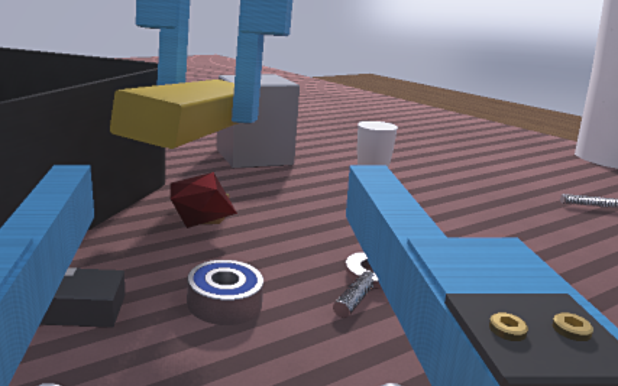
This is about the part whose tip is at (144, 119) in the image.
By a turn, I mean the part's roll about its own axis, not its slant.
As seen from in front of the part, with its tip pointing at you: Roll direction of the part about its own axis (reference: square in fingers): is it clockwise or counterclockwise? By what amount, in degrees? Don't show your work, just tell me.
7 degrees clockwise
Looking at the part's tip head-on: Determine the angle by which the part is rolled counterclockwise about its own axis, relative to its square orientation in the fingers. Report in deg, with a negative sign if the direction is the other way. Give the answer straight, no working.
-7
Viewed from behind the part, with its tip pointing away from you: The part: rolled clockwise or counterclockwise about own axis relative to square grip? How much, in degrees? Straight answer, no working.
7 degrees counterclockwise
